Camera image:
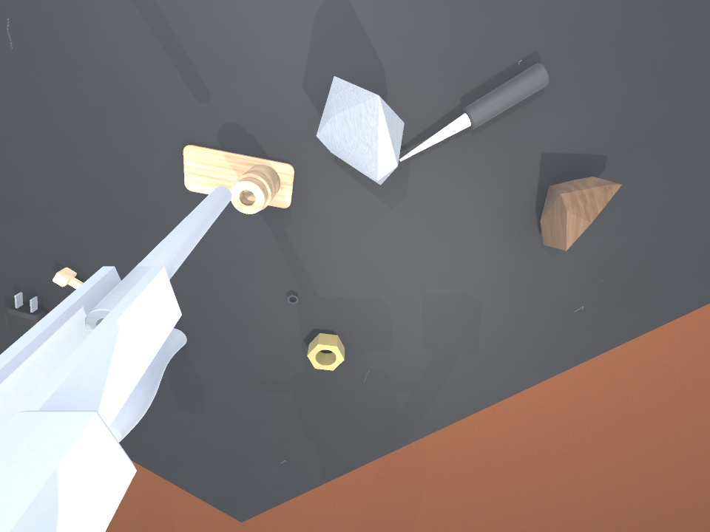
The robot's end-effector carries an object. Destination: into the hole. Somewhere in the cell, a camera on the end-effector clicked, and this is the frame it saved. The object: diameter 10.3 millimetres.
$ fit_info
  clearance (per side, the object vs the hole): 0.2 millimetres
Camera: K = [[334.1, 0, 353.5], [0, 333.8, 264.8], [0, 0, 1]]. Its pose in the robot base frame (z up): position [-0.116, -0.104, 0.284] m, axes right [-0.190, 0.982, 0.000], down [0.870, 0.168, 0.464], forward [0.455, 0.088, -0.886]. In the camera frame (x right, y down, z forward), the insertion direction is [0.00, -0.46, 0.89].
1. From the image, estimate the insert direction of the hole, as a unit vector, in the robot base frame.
[0.00, 0.00, -1.00]
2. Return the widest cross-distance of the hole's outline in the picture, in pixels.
17
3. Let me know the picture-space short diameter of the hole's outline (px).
15
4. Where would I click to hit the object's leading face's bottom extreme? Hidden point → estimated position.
(224, 203)
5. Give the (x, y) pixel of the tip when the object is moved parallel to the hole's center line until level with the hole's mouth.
(237, 183)
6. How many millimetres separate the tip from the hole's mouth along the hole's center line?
27.8 mm
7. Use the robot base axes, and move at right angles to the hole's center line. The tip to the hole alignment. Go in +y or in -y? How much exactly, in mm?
6.7 mm +y
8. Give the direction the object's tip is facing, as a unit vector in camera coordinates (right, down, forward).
[-0.10, -0.46, 0.88]
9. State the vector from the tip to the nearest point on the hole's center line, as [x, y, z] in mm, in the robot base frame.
[8.7, 6.7, 0.0]
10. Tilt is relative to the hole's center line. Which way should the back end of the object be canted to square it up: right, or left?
It should be canted left.
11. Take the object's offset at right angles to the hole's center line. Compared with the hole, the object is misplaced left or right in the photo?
Left
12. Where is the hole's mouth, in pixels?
(247, 197)
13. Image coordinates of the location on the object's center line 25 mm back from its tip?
(210, 208)
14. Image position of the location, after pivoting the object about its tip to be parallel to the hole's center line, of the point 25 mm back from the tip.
(205, 208)
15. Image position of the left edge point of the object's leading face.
(213, 195)
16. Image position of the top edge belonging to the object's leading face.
(220, 186)
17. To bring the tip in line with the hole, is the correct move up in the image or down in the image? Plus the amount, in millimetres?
9.8 mm down
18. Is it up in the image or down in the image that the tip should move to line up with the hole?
Down
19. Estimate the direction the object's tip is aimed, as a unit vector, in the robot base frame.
[0.02, -0.10, -0.99]
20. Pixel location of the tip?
(222, 195)
